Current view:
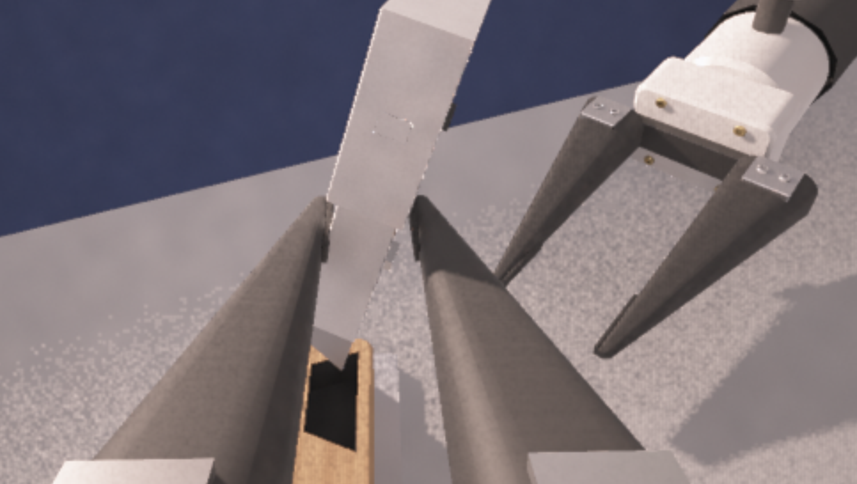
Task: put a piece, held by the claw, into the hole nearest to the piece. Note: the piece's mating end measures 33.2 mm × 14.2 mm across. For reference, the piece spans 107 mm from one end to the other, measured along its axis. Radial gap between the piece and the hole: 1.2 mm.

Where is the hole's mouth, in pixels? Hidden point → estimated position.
(332, 396)

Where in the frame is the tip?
(336, 321)

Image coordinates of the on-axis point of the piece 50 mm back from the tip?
(379, 194)

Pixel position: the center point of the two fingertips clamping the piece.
(370, 201)

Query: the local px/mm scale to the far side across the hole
2.8

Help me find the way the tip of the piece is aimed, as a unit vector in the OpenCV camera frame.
[-0.27, 0.84, 0.47]

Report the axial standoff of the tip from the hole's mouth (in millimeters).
27.7 mm

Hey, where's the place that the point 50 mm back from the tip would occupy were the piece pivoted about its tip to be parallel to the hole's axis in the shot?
(342, 190)

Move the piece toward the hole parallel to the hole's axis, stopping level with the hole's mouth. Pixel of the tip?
(333, 380)

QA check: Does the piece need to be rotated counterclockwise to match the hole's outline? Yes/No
Yes

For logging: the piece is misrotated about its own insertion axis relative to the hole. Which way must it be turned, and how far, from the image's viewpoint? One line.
counterclockwise 16 degrees

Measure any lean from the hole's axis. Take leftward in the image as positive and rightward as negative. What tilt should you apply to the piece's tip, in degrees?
-11°

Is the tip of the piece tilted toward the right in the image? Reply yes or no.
no

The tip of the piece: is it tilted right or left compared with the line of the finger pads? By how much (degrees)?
Left, 15°

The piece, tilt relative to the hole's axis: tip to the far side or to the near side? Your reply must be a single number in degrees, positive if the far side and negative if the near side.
0

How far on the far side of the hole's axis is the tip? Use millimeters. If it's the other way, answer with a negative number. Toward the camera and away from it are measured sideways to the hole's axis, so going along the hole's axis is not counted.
6.2
